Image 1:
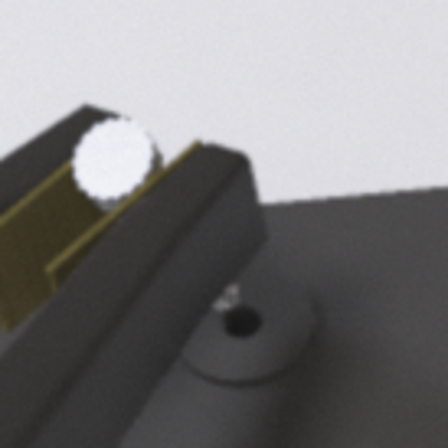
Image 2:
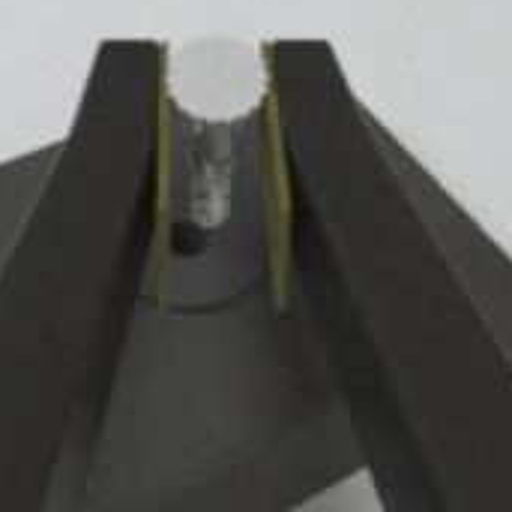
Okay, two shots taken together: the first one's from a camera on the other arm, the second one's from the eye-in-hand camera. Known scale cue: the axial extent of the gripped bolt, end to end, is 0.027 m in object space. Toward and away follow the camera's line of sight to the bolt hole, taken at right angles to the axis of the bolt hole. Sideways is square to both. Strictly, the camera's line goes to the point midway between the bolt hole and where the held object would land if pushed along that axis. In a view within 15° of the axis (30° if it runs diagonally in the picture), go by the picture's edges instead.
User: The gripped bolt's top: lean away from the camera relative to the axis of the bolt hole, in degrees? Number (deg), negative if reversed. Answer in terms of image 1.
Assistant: -5
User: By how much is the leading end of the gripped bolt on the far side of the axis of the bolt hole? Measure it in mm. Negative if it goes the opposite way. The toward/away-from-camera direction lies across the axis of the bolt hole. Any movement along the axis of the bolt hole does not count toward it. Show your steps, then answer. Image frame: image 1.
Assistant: Image 1: lower end at (225, 295), bolt hole at (242, 320)
Image 2: lower end at (210, 210), bolt hole at (185, 237)
Let g be the gap along the axis, d the offset away from image 1's camera, and s the offset to the right in image 1
s ≈ -0.9 mm
In image 1 it looks 3.2 mm out along the axis: 0.68 g + 0.73 d = 3.2
In image 2 it looks 2.1 mm across the axis (right is positive): -0.81 d + 0.58 s = 2.1
Solving: g = 8.2 mm, d = -3.2 mm
Answer: -3.2
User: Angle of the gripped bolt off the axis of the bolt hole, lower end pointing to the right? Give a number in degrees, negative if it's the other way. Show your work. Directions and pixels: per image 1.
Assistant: Lower end at (225, 295)
20 mm back along its center line: (144, 196)
If it were straight, that would be at (180, 167)
The difference has a component of 43.5 px to the left
At about 8.81 px/mm, that's 43.5 / 8.81 = 4.9 mm
Its top leans asin(4.9 / 20) = 14° that way, so its lower end points to the right
Answer: 14
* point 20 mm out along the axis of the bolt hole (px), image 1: (199, 200)
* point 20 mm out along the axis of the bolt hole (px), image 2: (207, 112)
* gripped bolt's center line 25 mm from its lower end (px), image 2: (216, 87)
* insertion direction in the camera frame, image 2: [-0.11, 0.78, 0.62]
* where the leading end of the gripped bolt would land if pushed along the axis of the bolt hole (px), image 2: (200, 258)
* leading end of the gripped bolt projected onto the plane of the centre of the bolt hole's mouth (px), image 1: (242, 342)
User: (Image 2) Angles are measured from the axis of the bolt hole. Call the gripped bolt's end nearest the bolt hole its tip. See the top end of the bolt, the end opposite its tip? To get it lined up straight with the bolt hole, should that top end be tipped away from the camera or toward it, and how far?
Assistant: Away from the camera, 15 degrees.
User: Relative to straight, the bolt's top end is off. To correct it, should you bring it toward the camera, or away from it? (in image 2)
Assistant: away
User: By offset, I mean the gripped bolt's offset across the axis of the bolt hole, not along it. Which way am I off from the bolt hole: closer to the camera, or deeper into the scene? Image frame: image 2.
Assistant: Closer to the camera.
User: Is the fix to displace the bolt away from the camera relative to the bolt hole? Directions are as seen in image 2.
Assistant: Yes
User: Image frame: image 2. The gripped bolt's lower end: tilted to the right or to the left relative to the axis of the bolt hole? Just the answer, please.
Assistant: right
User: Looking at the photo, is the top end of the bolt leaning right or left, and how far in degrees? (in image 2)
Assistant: Left, 4°
